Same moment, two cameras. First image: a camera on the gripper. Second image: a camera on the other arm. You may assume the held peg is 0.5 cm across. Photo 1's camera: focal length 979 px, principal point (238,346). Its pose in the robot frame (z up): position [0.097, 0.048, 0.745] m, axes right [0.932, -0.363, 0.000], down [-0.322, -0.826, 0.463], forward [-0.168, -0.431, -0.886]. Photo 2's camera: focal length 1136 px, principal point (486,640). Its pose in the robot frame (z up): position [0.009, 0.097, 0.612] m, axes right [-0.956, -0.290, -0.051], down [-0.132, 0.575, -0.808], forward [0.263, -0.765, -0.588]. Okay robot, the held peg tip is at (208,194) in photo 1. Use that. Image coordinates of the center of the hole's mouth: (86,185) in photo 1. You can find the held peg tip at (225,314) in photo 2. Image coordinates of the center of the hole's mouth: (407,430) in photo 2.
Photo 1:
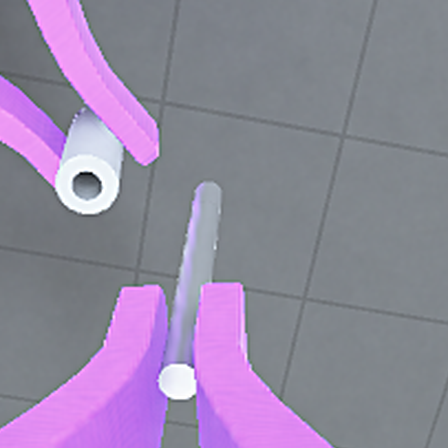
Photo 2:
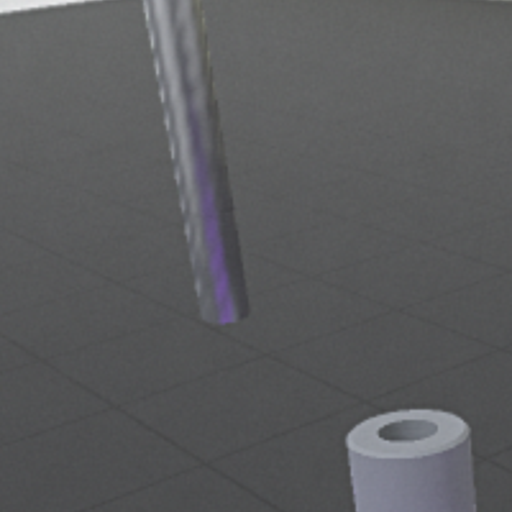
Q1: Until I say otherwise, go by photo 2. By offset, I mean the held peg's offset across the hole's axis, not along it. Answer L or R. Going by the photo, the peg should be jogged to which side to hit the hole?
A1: R

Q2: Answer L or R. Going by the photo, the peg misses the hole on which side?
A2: L

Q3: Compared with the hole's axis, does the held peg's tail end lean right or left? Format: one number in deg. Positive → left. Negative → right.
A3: -1.2

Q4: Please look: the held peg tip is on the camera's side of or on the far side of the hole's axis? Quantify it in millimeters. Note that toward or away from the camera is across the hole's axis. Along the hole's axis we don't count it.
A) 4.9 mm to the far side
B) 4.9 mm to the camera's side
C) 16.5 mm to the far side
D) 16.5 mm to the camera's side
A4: C

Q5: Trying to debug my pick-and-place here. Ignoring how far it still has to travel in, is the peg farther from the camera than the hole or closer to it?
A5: Farther

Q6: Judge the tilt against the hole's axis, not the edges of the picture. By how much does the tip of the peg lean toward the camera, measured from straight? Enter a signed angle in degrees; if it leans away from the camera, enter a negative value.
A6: -5.3°

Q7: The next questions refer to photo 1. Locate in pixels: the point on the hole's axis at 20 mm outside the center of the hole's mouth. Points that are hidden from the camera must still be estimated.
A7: (78,227)

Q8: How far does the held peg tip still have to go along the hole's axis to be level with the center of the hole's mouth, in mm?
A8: 8.7 mm

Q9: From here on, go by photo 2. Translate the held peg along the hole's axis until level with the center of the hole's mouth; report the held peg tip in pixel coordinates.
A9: (241,395)

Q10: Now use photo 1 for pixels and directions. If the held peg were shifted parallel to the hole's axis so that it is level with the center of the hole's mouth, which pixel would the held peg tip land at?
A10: (207,177)
